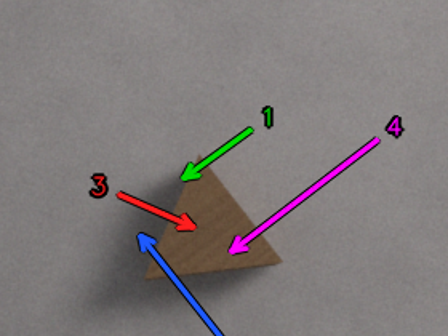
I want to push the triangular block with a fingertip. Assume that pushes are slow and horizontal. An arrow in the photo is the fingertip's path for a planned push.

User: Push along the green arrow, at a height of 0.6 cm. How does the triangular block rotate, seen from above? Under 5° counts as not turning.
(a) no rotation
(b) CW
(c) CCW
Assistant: c
